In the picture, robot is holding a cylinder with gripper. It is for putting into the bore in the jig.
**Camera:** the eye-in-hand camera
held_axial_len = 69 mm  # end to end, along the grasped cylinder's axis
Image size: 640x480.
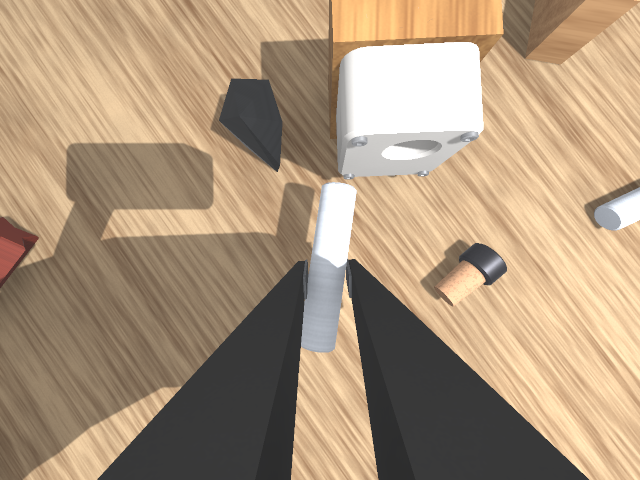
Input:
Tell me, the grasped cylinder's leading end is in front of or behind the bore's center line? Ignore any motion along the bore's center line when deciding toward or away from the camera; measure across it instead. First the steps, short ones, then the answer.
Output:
Leading end at [339, 187], bore at [410, 150]
Gap along the axis ≈ 10.1 mm
Pushed straight in, it lands at [338, 164]
Its miss has a component of 6.4 px away from the viewer
Scale that way ≈ 0.75 px/mm
Offset = 6.4 / 0.75 = 8.5 mm
Answer: behind

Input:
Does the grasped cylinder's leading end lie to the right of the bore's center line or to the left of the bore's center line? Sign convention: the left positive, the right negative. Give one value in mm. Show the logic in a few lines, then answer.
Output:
Leading end at [339, 187], bore at [410, 150]
Gap along the axis ≈ 10.1 mm
Pushed straight in, it lands at [338, 164]
Its miss has a component of 72.6 px to the left
Scale that way ≈ 2.47 px/mm
Offset = 72.6 / 2.47 = 29.4 mm
Answer: 29.4

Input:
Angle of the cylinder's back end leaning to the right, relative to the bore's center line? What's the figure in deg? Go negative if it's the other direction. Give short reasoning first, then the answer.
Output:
Leading end at [339, 187]
50 mm back along its center line: [322, 302]
If it were straight, that would be at [343, 302]
The difference has a component of 19.3 px to the left
At about 2.32 px/mm, that's 19.3 / 2.32 = 8.3 mm
Its back end leans asin(8.3 / 50) = 10° that way, so its leading end points to the right
Answer: -10

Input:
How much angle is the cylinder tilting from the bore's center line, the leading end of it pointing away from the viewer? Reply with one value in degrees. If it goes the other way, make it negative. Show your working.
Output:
If it were straight, the cylinder would be seen about 78° from end-on
It's seen about 74° from end-on
Its back end leans 78 - 74 = 4° toward the viewer, so its leading end points away from the viewer
Answer: 4
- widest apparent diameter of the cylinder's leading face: 31 px
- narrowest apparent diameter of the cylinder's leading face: 8 px
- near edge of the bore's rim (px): [414, 141]
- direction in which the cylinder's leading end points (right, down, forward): [0.14, -0.99, 0.08]
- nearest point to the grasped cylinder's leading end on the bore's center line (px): [412, 176]
